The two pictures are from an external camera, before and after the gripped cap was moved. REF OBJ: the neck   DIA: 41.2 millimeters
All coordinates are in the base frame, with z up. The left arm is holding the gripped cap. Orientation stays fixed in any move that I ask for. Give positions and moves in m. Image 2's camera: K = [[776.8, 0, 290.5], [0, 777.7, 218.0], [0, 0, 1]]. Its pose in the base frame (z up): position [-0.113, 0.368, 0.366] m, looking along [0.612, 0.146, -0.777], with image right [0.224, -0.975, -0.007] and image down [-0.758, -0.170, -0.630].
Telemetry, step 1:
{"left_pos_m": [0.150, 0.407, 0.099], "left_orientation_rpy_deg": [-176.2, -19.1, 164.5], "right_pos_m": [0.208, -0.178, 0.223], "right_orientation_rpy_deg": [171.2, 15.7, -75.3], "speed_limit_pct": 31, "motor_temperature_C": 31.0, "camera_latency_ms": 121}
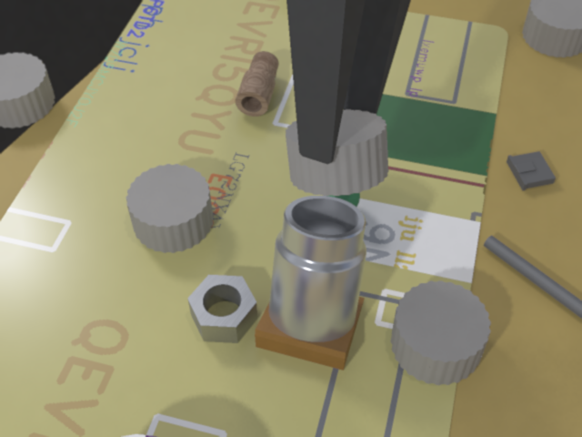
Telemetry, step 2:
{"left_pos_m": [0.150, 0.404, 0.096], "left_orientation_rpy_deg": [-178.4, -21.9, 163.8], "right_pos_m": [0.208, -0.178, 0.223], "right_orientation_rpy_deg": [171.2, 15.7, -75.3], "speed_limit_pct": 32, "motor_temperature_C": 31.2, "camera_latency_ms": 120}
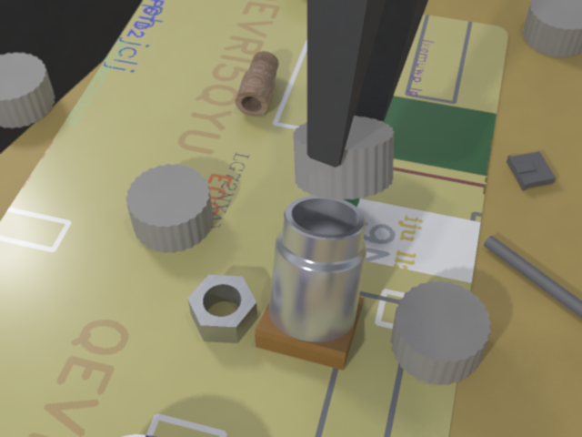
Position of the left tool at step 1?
[0.150, 0.407, 0.099]
